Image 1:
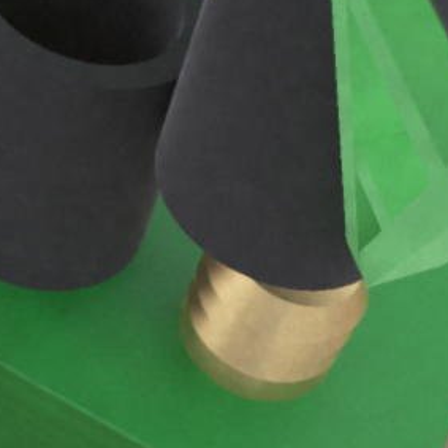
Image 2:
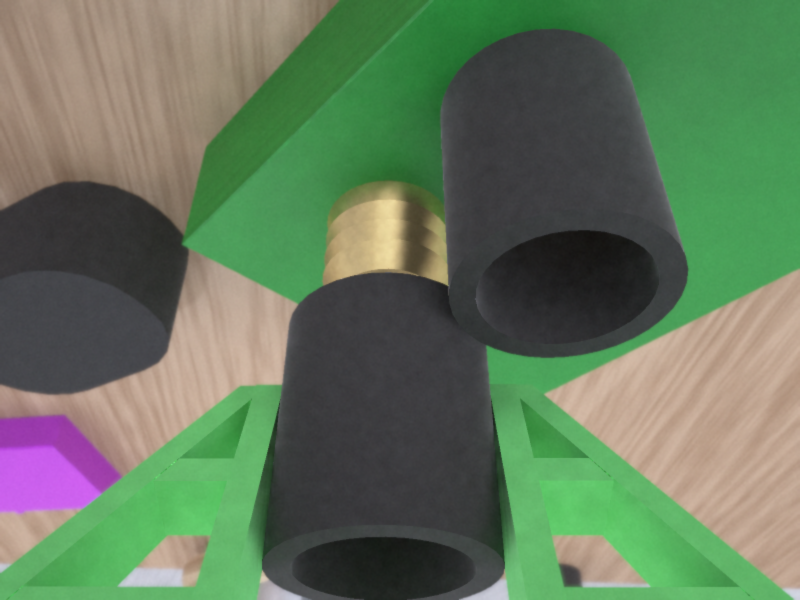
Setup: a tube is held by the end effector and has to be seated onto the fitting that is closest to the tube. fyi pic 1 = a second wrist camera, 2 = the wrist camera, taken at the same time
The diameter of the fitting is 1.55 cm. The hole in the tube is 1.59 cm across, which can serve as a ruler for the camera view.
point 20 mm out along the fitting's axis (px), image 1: [385, 80]
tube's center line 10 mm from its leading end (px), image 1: [320, 100]
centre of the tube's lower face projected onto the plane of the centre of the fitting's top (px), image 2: [387, 277]
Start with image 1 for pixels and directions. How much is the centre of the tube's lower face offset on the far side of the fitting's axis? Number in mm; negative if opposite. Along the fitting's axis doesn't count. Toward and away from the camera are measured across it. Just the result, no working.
-2.7
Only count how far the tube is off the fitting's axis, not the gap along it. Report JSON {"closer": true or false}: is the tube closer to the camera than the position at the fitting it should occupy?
{"closer": true}
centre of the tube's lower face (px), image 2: [386, 333]
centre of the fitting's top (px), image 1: [298, 251]
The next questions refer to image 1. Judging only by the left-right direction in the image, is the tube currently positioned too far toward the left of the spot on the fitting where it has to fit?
Yes
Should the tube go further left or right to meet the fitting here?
right
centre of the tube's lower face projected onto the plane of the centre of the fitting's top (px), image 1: [251, 252]
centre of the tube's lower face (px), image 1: [278, 191]
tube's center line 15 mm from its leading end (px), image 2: [385, 463]
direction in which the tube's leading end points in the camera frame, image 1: [-0.35, 0.50, 0.79]
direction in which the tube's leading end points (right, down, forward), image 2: [0.00, -0.78, 0.62]
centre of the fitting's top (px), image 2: [387, 302]
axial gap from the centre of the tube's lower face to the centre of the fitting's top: 7.8 mm
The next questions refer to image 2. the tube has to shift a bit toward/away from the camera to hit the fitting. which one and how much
away, 4.6 mm
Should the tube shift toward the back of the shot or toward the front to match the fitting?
Toward the back
